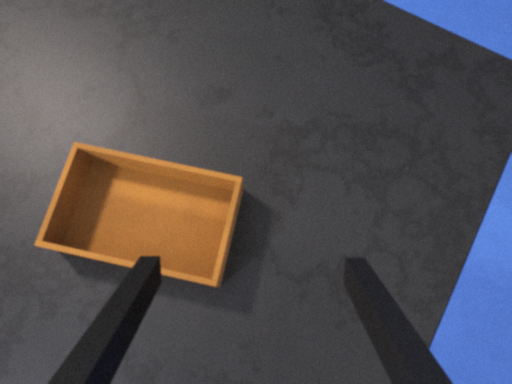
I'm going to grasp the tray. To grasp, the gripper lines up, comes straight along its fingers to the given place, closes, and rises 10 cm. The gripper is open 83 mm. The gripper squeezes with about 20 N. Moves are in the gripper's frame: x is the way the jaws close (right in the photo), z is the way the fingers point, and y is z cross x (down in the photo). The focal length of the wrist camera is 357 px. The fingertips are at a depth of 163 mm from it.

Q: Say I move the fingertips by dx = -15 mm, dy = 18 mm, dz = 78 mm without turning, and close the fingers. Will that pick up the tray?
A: No.

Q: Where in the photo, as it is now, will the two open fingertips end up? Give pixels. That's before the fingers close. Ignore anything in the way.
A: (169, 240) and (291, 240)
